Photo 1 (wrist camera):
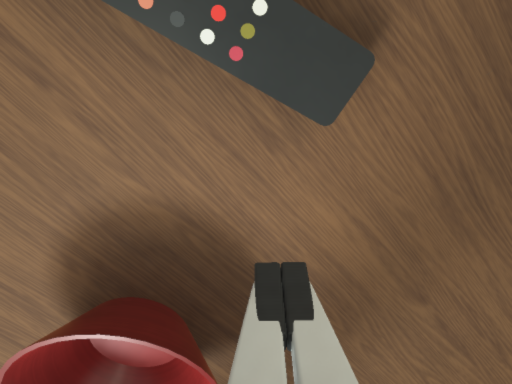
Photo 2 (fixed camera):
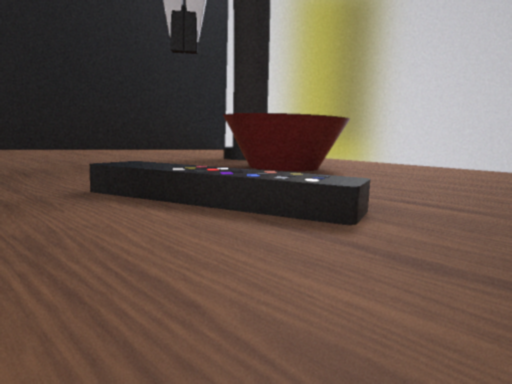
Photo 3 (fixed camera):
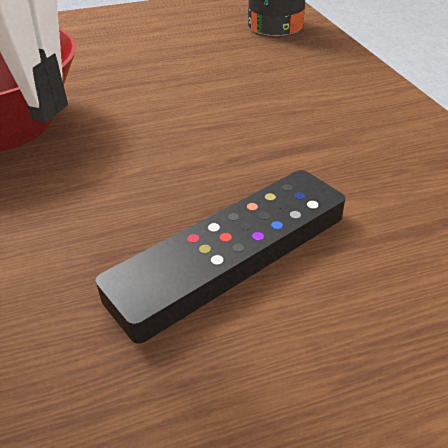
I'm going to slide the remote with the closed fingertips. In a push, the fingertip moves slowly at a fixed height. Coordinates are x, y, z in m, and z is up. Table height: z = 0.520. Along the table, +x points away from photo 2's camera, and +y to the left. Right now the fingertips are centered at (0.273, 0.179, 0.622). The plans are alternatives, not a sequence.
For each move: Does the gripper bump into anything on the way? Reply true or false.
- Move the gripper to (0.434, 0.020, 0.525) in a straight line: true
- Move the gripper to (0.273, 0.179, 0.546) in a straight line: false
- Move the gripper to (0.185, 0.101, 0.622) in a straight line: false
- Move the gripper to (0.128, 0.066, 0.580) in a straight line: false
